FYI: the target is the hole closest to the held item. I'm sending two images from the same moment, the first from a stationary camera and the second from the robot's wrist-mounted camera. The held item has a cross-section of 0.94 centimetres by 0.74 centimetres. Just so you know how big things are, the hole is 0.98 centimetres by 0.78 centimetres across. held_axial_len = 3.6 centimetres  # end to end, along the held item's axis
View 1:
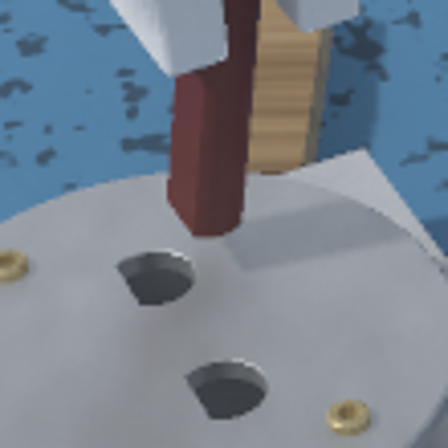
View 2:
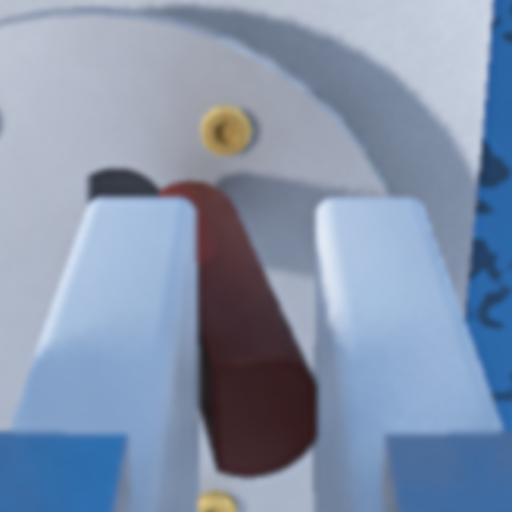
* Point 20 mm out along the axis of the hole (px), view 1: x=132, y=136
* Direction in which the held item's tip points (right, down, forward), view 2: [-0.17, -0.25, 0.95]
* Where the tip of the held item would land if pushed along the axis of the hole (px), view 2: x=191, y=207
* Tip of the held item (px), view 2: x=188, y=227
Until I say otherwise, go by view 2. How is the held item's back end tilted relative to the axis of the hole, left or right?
Right
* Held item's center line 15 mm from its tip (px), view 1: x=209, y=103
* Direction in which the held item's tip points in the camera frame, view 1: [-0.08, 0.82, 0.57]
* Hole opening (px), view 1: x=152, y=277
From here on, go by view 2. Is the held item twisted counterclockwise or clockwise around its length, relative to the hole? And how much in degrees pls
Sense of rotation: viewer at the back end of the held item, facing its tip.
Counterclockwise, 2 degrees
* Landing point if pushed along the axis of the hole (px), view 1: x=205, y=253
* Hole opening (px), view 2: x=118, y=216
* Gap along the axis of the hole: 5.4 mm
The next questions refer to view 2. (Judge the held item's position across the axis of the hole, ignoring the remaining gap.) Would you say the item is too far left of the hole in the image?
No
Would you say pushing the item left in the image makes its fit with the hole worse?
No
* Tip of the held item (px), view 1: x=201, y=216
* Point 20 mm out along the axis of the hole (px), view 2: x=92, y=303
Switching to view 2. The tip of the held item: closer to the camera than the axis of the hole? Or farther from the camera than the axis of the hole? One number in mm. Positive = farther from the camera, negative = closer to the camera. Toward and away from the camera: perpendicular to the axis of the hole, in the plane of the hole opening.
-2.6
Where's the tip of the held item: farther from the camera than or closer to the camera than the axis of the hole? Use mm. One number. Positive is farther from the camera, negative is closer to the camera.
-2.6
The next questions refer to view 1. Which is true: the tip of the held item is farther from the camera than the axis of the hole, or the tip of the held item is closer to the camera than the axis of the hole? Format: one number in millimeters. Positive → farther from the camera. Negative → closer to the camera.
3.2
